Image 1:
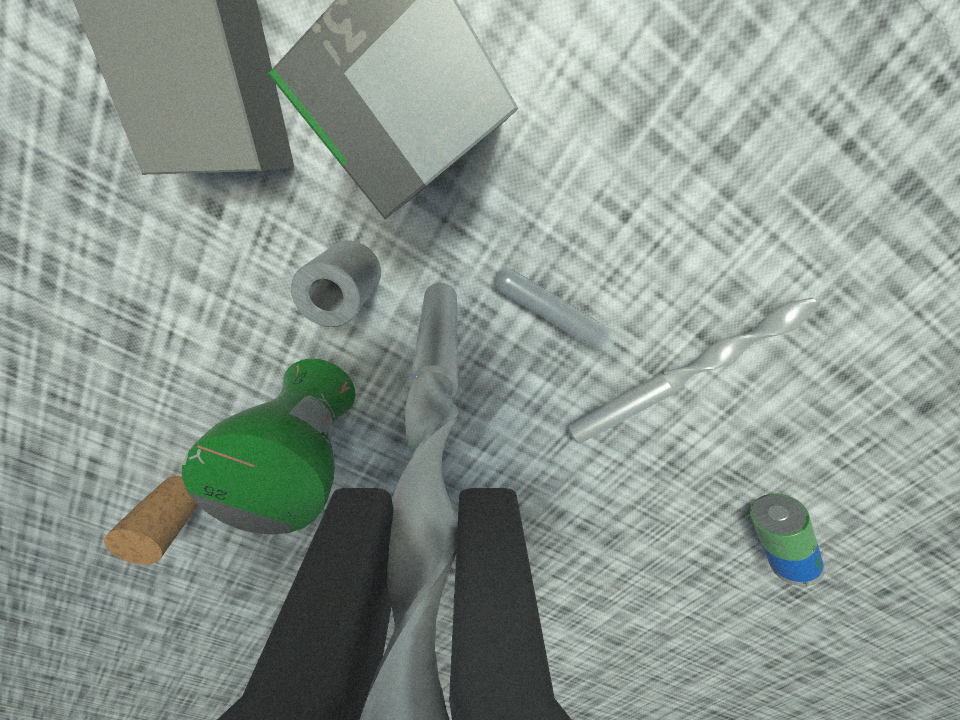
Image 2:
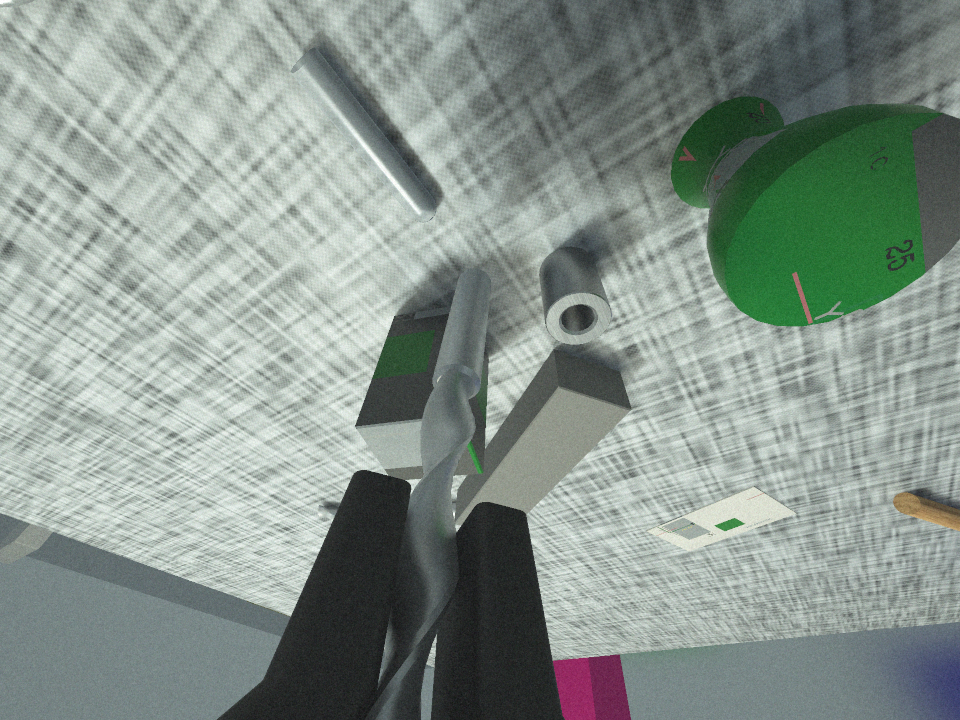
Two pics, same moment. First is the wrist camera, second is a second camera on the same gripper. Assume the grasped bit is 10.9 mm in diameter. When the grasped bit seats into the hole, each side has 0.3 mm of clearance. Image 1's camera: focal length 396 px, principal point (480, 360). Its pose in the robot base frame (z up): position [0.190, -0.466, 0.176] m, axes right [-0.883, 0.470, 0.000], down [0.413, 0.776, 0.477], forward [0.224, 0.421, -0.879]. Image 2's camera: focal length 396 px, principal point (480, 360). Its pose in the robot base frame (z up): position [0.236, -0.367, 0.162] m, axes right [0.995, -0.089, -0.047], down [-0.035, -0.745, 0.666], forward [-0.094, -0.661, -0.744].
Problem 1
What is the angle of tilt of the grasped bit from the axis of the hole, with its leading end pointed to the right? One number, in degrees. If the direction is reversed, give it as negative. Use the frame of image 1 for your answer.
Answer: -3
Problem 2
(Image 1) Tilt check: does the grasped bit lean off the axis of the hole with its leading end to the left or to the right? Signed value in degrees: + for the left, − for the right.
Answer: 3
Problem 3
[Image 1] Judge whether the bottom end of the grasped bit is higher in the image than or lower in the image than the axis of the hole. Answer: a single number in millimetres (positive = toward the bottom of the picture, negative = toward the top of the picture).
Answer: -0.3
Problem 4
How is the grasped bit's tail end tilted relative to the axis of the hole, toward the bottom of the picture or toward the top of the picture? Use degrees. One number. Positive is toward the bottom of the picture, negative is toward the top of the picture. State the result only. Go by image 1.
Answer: 4
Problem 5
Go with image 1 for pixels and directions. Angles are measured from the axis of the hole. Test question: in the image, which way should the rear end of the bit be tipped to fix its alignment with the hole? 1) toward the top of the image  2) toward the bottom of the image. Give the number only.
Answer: 1
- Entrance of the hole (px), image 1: (325, 296)
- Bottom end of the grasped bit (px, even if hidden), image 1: (440, 297)
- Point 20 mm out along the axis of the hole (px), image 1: (301, 319)
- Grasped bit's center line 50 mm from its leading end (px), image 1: (434, 384)
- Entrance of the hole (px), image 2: (578, 320)
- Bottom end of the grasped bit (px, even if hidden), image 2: (474, 282)
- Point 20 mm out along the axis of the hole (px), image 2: (587, 357)
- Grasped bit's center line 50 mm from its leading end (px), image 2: (456, 382)
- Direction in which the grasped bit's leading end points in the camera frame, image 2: [0.07, -0.60, 0.79]
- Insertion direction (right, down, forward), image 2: [0.05, -0.67, 0.74]
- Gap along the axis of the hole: 1.6 mm
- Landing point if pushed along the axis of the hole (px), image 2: (475, 280)
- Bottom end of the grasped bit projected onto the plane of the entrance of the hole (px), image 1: (441, 295)
